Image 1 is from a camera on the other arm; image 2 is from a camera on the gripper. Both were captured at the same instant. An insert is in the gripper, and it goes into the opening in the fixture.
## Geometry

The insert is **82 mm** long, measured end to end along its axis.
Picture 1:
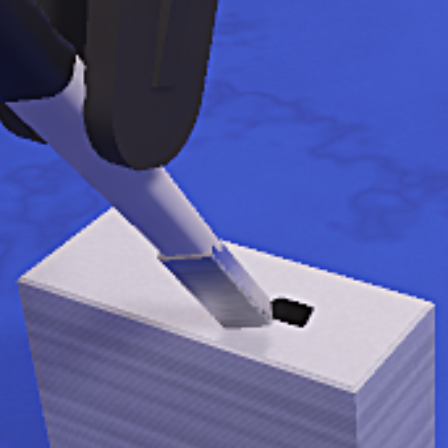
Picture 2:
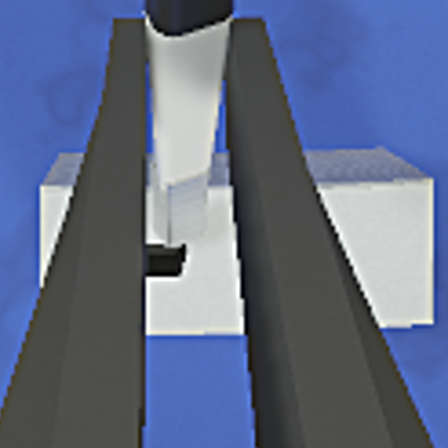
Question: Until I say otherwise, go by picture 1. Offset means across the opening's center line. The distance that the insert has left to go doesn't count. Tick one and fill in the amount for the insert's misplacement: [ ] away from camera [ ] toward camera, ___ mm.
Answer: Toward camera, 2 mm
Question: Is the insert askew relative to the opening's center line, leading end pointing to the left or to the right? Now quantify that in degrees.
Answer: right, 18 degrees
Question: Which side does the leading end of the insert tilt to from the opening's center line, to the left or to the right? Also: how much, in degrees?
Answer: right, 18 degrees
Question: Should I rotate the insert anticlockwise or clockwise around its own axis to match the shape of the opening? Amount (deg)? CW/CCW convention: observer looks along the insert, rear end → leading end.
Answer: clockwise, 21 degrees
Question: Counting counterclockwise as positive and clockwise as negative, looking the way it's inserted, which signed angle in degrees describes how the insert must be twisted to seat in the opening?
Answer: -21°
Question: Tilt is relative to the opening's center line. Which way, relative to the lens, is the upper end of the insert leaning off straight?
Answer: Toward the lens
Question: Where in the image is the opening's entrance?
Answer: (287, 311)
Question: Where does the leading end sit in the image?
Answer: (250, 313)
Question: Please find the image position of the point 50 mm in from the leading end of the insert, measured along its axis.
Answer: (57, 98)
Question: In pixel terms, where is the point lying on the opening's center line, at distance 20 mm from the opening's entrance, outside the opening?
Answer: (278, 171)
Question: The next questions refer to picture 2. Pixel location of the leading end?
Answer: (180, 230)
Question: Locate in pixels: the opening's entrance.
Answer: (160, 260)
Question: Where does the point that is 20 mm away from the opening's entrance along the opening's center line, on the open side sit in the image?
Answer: (161, 294)
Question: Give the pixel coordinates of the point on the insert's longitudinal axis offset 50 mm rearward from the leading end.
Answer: (188, 30)
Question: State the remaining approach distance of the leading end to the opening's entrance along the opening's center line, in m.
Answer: 0.002 m
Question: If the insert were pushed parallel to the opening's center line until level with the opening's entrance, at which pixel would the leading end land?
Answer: (180, 228)
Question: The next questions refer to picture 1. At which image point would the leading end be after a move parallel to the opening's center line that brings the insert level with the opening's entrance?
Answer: (251, 324)
